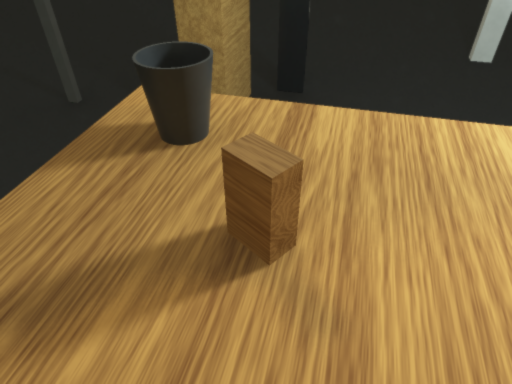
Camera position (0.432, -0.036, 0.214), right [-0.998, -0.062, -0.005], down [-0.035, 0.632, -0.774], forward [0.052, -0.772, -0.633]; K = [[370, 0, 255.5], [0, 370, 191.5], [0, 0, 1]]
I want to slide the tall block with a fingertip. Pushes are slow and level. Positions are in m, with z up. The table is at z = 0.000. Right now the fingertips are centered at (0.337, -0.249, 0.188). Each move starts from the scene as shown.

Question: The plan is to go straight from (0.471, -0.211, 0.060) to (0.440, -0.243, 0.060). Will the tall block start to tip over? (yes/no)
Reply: yes

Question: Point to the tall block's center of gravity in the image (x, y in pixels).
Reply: (261, 200)

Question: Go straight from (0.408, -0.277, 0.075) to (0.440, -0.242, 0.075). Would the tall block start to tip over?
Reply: Yes.
